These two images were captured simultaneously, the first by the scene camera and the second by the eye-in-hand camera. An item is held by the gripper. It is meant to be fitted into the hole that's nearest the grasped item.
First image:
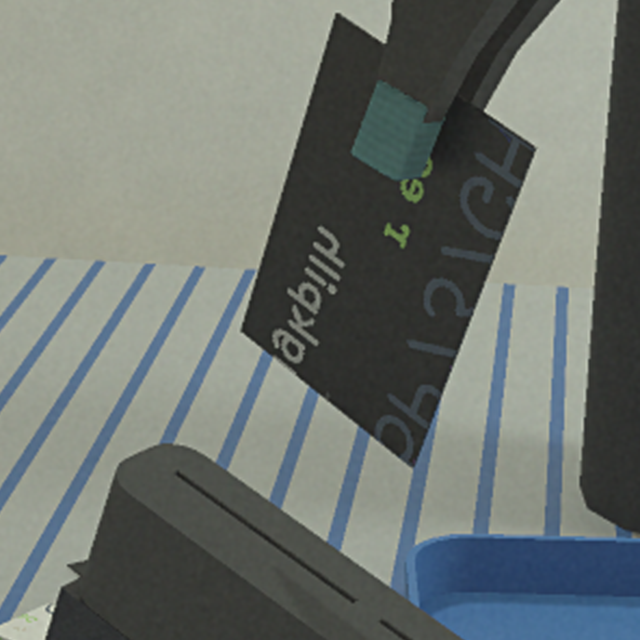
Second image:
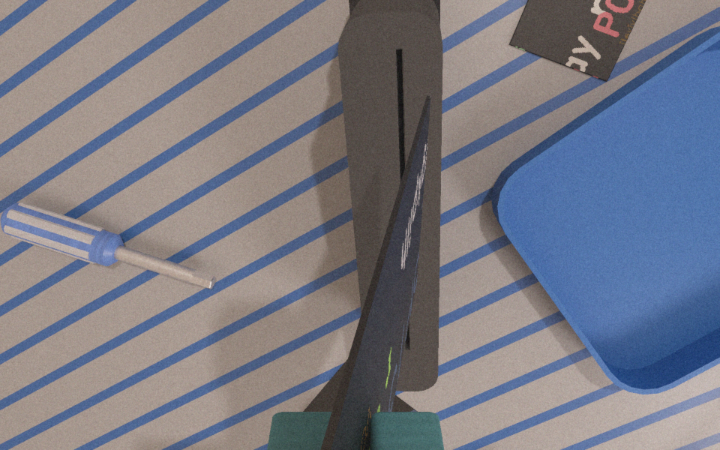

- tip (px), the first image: (324, 398)
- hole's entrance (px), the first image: (263, 535)
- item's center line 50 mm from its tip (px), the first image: (385, 220)
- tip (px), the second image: (421, 200)
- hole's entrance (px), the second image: (401, 140)
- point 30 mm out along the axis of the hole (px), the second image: (398, 187)
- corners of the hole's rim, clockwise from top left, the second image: (396, 52), (401, 52), (406, 214), (401, 214)
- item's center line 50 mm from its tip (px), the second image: (386, 353)
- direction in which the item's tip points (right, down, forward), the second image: [0.22, -0.56, 0.80]
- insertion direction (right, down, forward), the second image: [0.10, -0.54, 0.84]
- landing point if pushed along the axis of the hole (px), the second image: (421, 139)
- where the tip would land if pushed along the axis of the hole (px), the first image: (277, 526)

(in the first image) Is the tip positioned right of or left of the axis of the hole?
right

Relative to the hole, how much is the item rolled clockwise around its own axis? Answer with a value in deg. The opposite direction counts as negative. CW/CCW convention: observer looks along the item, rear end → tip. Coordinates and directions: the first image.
4.1

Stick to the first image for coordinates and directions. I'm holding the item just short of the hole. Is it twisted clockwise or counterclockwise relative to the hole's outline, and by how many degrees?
Clockwise, 4.1 degrees.

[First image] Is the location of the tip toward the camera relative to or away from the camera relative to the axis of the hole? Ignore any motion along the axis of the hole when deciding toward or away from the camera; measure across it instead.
away

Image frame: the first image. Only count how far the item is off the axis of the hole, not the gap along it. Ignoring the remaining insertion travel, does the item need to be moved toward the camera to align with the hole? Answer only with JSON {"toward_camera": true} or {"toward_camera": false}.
{"toward_camera": true}

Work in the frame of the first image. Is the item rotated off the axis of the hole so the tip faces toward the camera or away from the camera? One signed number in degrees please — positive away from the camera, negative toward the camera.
7.1

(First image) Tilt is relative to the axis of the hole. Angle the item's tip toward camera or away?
toward

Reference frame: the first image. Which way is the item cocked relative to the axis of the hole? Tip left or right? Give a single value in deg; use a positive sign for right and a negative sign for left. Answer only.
1.3

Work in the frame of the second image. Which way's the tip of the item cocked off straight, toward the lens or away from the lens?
Toward

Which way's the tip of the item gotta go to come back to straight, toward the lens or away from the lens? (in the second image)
Away
